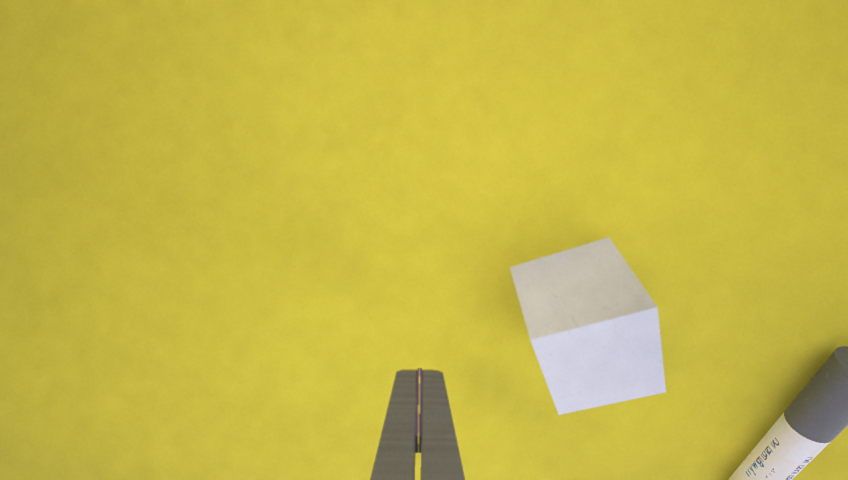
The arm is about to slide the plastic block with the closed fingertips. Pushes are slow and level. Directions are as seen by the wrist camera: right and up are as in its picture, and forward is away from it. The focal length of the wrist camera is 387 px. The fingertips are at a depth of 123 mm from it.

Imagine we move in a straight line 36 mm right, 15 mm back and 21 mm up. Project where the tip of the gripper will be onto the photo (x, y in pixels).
(546, 318)

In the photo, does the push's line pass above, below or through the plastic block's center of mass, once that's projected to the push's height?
Above it

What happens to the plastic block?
It slides, and turns clockwise by about 25° (seen from above).
